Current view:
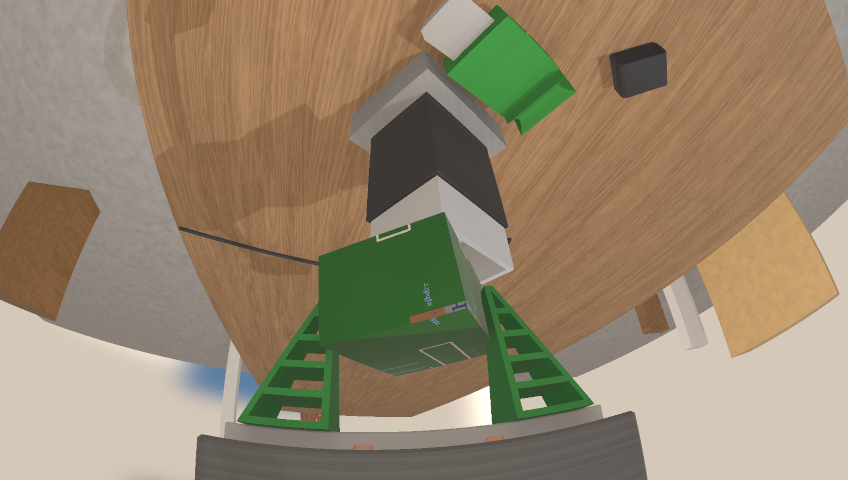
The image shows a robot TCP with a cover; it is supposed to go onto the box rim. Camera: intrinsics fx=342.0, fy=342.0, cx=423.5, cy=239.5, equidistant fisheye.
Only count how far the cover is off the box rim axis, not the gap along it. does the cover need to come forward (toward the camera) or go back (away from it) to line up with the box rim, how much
back, 15.0 mm
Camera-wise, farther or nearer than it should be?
Nearer
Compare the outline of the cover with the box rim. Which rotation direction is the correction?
Counterclockwise
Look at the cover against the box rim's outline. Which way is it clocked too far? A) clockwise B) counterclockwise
A
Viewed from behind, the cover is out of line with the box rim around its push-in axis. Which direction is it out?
Clockwise
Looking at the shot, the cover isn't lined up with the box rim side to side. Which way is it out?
Left
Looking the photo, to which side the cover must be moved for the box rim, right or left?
Right
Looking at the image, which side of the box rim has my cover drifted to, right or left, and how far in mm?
Left, 14.8 mm
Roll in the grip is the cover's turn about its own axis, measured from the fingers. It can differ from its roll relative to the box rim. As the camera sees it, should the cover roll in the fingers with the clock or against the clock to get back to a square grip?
with the clock
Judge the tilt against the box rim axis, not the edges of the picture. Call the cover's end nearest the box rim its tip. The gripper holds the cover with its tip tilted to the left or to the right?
The tip is tilted to the left.
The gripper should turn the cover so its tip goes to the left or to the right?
So the tip goes to the right.
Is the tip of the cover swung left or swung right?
It's swung left.
